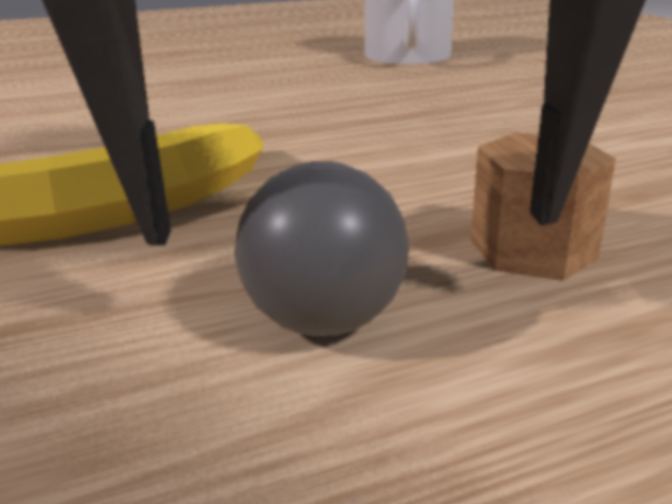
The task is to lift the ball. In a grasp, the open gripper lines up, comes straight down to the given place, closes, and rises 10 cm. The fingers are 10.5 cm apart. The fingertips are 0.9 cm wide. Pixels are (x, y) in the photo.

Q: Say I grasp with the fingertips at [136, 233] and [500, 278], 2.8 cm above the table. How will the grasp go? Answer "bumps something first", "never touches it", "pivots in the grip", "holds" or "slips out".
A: holds
